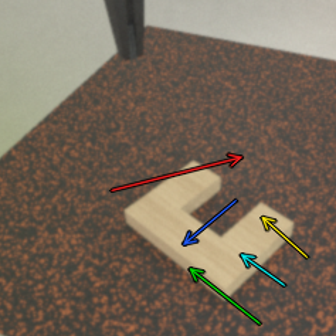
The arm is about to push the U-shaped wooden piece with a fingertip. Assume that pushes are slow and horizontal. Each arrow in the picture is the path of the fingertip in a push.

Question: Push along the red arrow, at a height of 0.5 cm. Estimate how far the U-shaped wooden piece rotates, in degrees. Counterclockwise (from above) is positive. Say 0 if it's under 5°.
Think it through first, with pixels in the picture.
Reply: The push goes from [111, 190] to [240, 157].
In the picture, it goes mostly right.
The center of mass is at [202, 226].
The push's line passes above the center of mass.
Pushing right, above the center of mass, turns it clockwise.
Answer: -16
